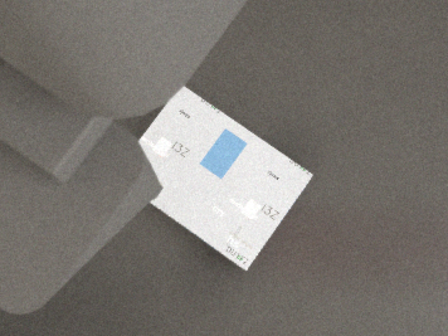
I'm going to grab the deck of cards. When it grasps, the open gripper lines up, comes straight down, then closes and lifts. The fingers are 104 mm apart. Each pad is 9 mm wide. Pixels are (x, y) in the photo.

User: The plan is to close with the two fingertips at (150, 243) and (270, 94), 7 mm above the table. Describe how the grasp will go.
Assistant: It's held firmly, and lifts cleanly.
